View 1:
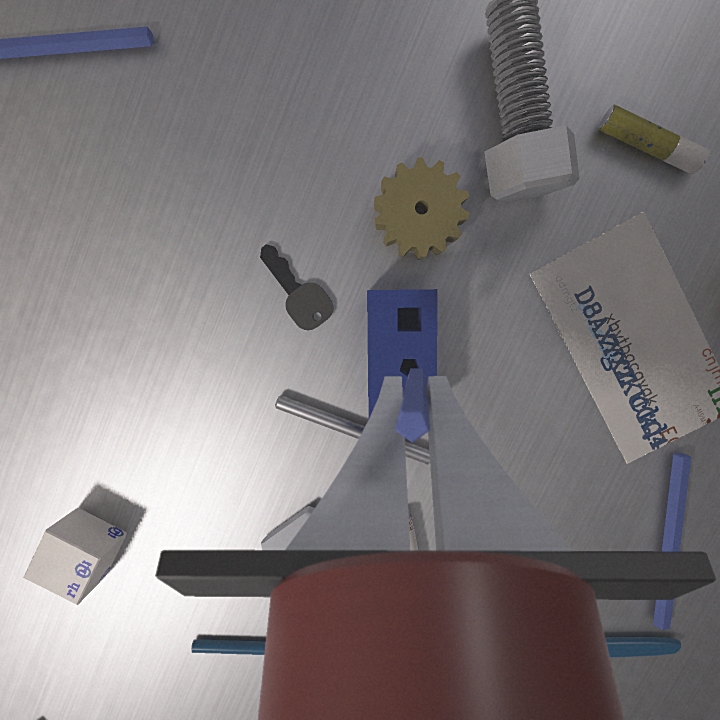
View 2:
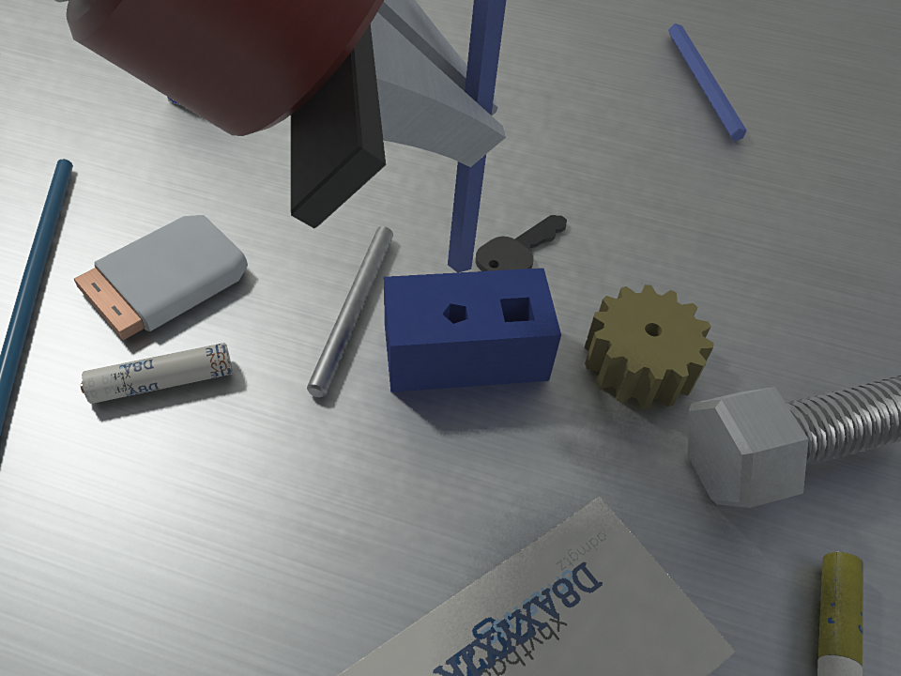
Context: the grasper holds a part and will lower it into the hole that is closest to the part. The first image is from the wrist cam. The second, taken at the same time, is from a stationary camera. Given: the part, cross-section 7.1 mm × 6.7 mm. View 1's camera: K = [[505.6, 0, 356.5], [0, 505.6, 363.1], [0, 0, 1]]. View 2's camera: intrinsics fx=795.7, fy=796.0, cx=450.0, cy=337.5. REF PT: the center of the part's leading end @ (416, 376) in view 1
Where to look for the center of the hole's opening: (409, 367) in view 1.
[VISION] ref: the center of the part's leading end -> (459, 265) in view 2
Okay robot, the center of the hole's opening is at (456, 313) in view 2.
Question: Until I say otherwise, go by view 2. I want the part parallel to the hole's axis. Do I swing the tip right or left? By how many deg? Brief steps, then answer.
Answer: Tip at (459, 265)
50 mm back along its center line: (477, 112)
If it were straight, that would be at (473, 123)
The difference has a component of 3.5 px right
At about 4.13 px/mm, that's 3.5 / 4.13 = 0.8 mm
Its tail end leans asin(0.8 / 50) = 1° that way, so its tip points left
So: Right, 1 deg

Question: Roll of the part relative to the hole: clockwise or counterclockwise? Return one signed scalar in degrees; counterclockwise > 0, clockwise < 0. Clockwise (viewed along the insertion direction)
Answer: 0

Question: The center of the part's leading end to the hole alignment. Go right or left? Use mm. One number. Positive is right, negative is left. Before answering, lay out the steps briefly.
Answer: Tip at (459, 265), hole at (456, 313)
Gap along the axis ≈ 22.9 mm
Pushed straight in, it lands at (455, 315)
Its miss has a component of 0.4 px left
Scale that way ≈ 3.2 px/mm
Offset = 0.4 / 3.2 = 0.1 mm
So: 0.1

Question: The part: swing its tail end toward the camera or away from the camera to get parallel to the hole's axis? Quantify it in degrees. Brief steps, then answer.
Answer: Tip at (459, 265)
50 mm back along its center line: (477, 112)
If it were straight, that would be at (473, 123)
The difference has a component of 12.3 px away from the camera
At about 2.55 px/mm, that's 12.3 / 2.55 = 4.8 mm
Its tail end leans asin(4.8 / 50) = 6° that way, so its tip points toward the camera
So: Toward, 6 deg
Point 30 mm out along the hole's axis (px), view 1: (415, 378)
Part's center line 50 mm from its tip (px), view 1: (414, 398)
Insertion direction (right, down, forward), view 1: [0.04, -0.12, 0.99]
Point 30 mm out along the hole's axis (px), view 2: (462, 245)
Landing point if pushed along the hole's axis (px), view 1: (412, 368)

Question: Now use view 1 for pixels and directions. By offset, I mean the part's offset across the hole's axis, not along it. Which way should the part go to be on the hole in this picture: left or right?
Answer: left
